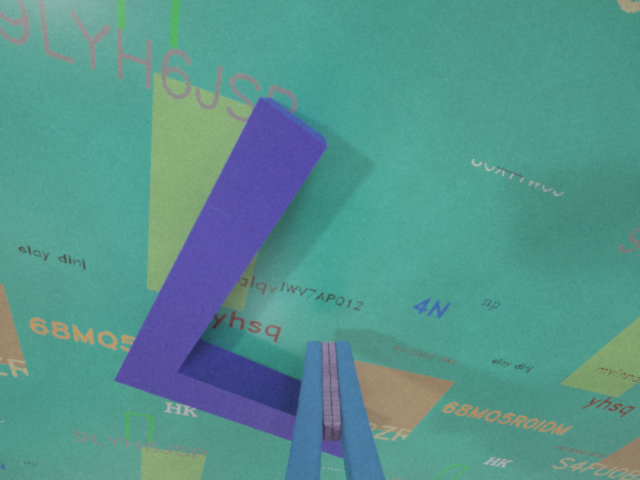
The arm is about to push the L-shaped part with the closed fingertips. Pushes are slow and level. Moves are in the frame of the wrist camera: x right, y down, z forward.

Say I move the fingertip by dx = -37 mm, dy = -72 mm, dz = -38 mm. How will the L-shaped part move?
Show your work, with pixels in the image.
The push goes from (328, 349) to (188, 134).
In the image, it goes mostly up.
The center of mass is at (243, 343). Projected to the push's height, it's at (241, 351).
The push's line passes right of the center of mass.
Pushing up, right of the center of mass, turns it counterclockwise.
Answer: It slides, and turns counterclockwise by about 20° (seen from above).
